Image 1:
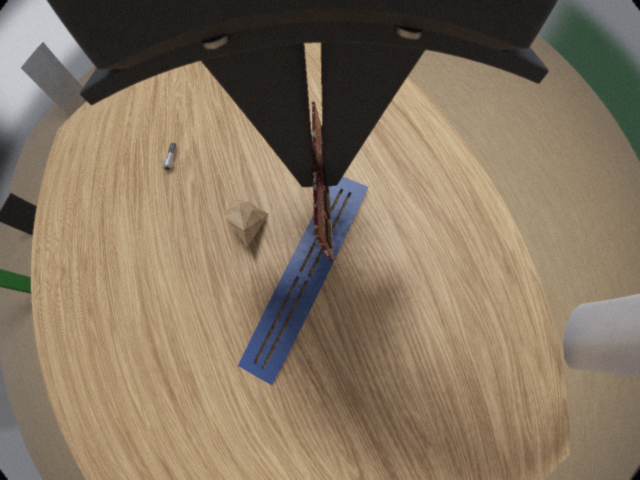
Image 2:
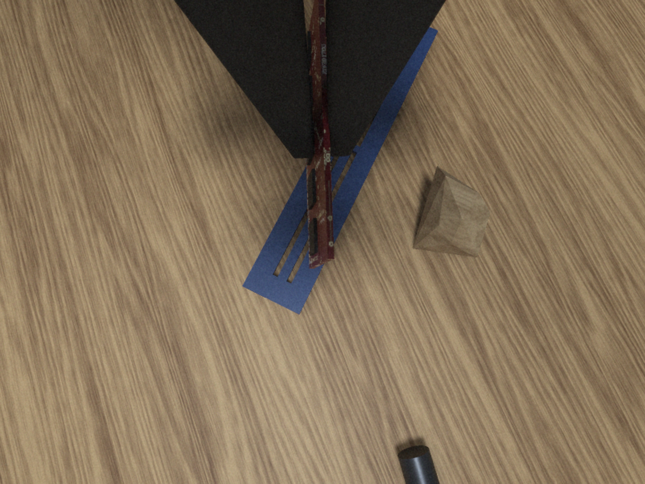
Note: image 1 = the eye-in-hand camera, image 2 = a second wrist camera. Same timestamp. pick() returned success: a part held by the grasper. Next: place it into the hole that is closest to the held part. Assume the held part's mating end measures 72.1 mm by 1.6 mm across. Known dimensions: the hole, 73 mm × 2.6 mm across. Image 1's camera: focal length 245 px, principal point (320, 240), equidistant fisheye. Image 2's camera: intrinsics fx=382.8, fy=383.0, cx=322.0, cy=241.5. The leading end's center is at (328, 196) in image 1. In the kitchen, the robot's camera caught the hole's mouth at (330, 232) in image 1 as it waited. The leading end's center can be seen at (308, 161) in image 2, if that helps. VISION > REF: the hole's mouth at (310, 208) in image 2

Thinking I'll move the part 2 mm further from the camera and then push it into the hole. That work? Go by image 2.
Not yet. Swing the part's rear end 8 degrees to the left and 6 degrees further from the camera, pivoting on its leading end. Roll it 28 degrees clockwise, as seen from its rear end. Then make that move, and guide it straight in.
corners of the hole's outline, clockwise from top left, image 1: (348, 192), (351, 193), (311, 276), (307, 274)
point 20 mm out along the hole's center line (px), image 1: (330, 223)
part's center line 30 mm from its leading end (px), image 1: (316, 160)
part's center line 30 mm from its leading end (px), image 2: (322, 122)
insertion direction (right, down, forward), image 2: [-0.02, 0.22, 0.97]
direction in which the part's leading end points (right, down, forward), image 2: [-0.16, 0.13, 0.98]
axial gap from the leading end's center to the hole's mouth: 57 mm
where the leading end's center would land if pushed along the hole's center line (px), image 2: (310, 212)
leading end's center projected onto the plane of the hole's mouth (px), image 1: (330, 229)
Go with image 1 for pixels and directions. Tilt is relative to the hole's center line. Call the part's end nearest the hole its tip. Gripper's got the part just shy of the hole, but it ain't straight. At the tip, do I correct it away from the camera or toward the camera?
Away
